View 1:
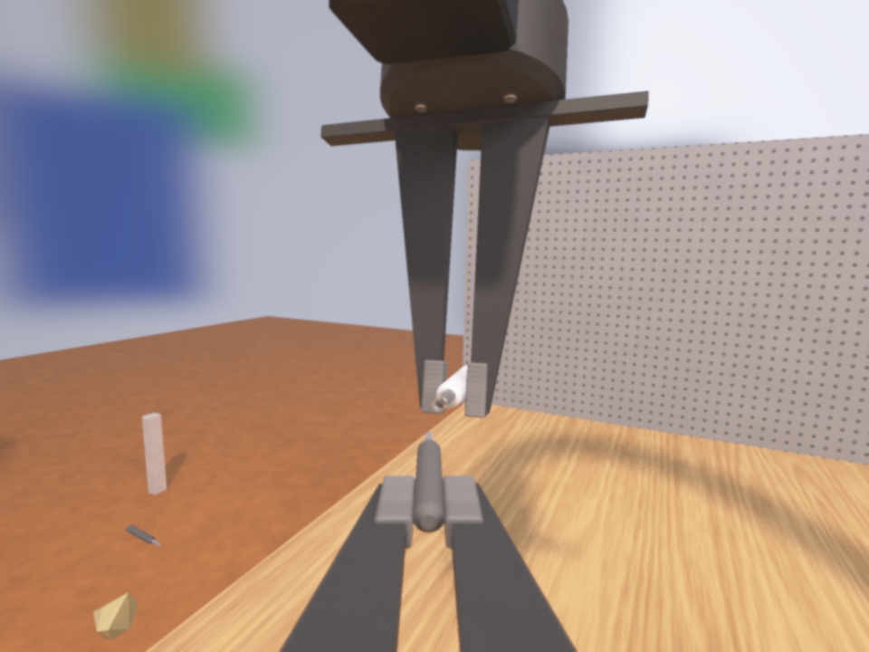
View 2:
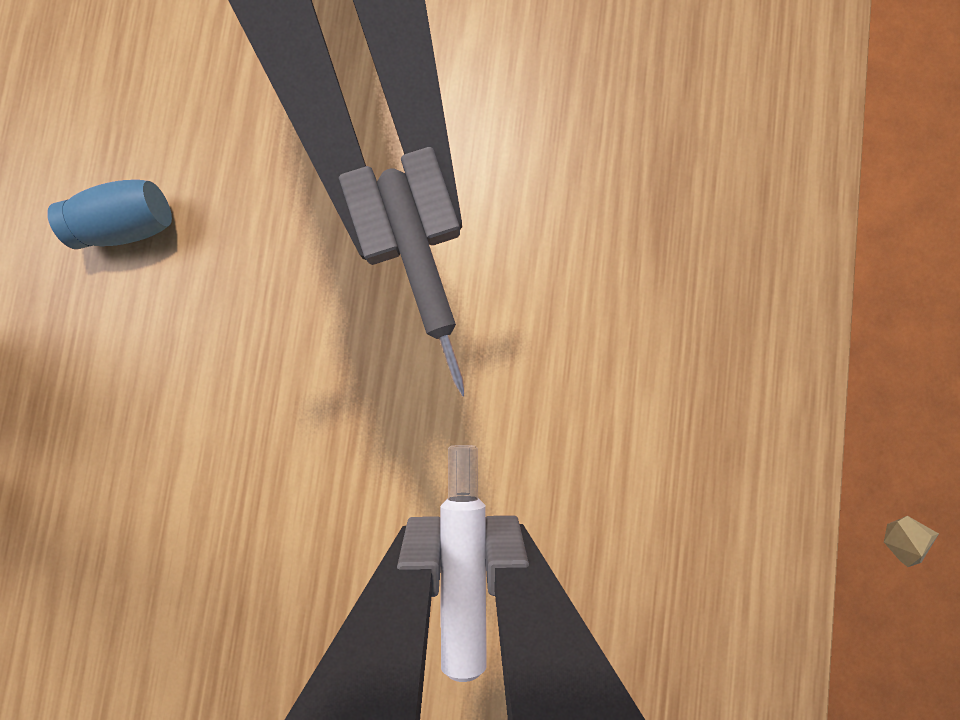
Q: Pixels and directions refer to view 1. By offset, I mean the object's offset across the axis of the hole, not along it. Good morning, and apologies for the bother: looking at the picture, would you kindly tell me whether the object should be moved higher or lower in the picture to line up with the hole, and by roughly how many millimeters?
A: Higher, by 6 mm
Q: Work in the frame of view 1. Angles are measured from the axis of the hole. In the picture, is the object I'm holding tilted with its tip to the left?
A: Yes
